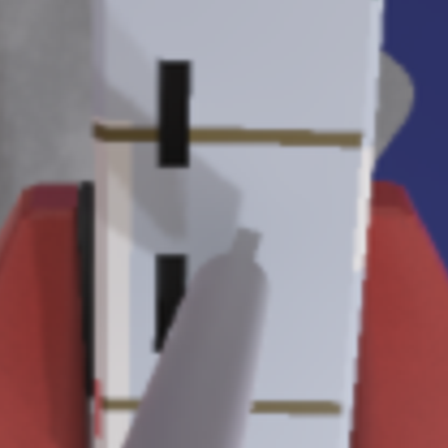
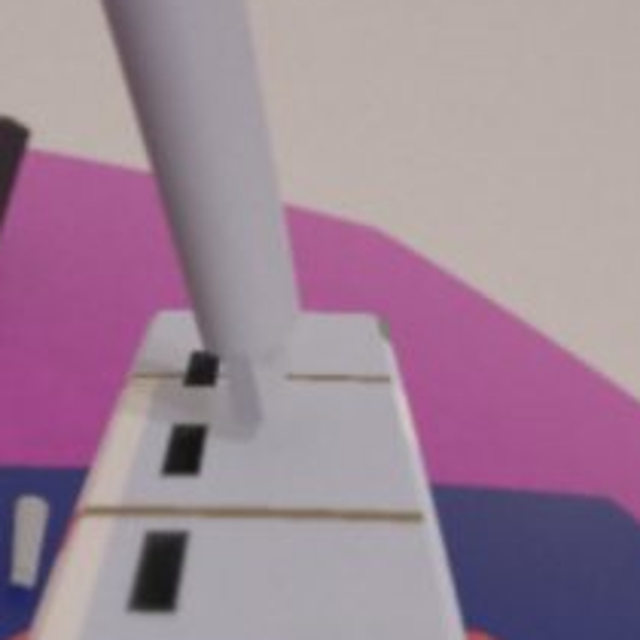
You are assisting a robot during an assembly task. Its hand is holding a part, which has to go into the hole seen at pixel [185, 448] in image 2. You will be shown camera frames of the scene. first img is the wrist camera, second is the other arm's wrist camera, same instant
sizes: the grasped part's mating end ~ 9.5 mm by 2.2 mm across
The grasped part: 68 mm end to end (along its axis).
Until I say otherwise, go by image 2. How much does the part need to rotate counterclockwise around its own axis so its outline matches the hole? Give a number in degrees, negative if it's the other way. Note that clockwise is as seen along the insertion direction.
13
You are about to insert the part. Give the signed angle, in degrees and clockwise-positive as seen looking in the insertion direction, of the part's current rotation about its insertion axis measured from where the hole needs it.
+13°
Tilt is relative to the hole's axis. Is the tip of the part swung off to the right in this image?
Yes.
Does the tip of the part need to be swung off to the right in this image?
No.
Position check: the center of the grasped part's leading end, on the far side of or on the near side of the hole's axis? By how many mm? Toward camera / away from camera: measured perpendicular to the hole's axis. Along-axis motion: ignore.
far side, 4.4 mm
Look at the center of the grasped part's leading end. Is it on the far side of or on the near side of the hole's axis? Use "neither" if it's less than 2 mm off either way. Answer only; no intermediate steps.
far side
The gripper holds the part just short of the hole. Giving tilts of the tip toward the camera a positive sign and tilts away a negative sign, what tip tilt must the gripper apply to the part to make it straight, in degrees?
+7°
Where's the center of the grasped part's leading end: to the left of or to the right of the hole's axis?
right
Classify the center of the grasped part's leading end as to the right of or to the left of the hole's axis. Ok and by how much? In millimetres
right, 6.2 mm
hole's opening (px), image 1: (170, 304)
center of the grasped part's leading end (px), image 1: (237, 270)
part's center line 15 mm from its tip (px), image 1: (211, 356)
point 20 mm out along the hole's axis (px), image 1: (175, 400)
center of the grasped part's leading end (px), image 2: (265, 392)
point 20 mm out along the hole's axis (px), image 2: (179, 187)
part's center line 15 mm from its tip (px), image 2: (225, 214)
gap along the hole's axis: 2.9 mm
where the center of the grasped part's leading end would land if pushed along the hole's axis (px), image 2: (265, 426)
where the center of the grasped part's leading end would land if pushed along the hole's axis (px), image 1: (235, 258)
